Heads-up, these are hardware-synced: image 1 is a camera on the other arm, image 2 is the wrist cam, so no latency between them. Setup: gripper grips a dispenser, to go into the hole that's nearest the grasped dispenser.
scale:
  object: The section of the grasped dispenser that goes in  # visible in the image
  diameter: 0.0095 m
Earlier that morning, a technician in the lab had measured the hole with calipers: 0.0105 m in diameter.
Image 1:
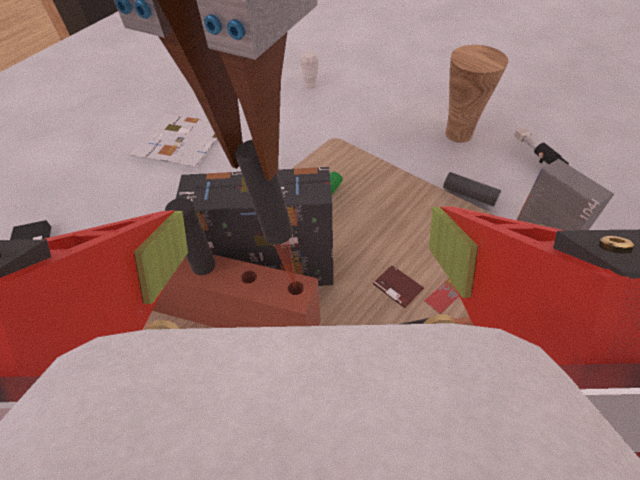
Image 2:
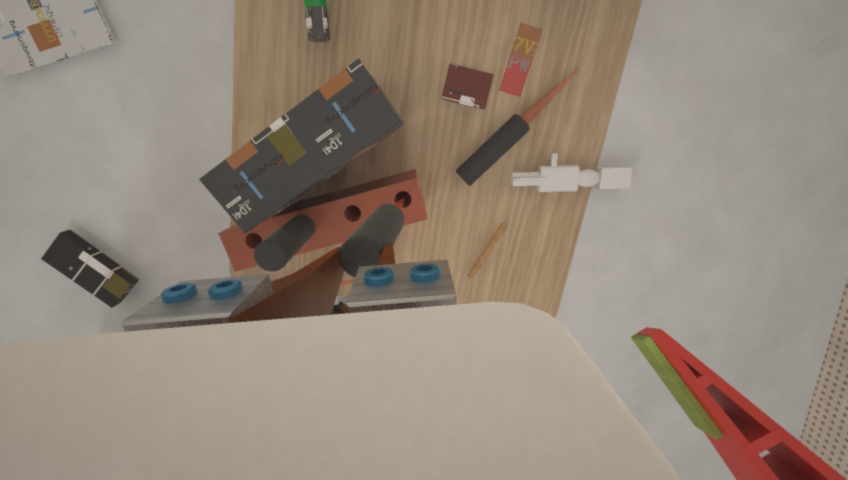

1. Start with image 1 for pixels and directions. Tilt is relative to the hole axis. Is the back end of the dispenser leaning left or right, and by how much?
Left, 5°

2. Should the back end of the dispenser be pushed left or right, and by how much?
Right, 5°

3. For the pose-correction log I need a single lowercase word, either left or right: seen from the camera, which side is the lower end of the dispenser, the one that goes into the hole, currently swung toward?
right

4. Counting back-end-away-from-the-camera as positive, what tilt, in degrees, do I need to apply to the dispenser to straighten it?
-3 degrees
